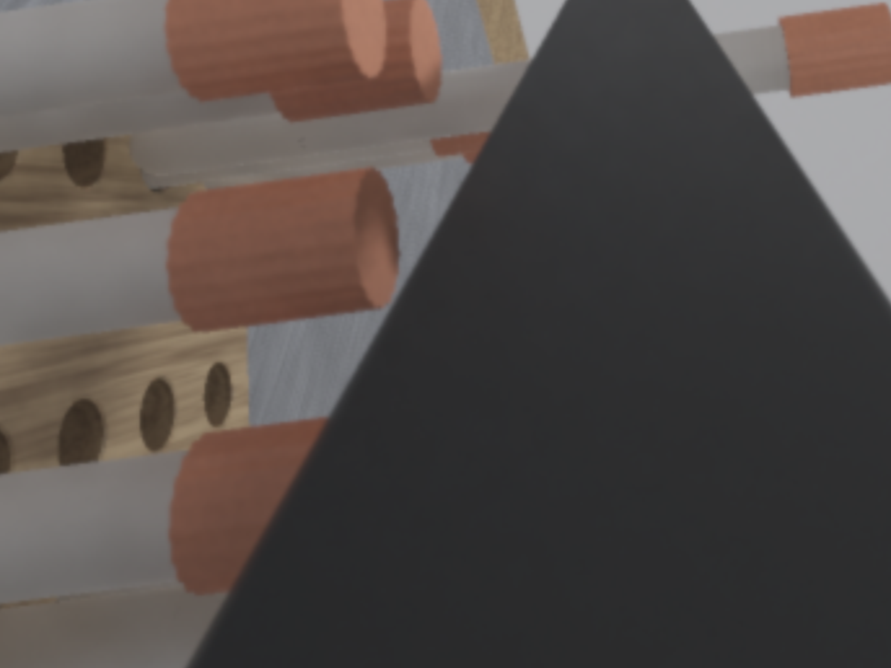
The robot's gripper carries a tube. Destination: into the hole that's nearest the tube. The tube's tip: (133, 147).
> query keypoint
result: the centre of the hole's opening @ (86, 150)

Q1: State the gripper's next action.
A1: It's lined up and straight, so slide it straight in.

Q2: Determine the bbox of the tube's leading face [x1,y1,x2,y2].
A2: [125, 132, 141, 162]

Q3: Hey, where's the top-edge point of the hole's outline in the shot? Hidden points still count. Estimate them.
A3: (83, 115)

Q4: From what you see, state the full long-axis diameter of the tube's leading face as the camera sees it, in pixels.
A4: 30

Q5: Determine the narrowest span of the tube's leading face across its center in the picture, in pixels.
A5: 16

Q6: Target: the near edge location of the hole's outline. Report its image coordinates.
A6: (64, 153)

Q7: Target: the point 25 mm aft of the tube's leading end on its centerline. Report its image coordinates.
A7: (331, 120)

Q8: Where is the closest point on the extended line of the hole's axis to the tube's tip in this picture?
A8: (132, 144)

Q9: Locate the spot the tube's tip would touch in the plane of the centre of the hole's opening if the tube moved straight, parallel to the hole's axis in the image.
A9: (87, 153)
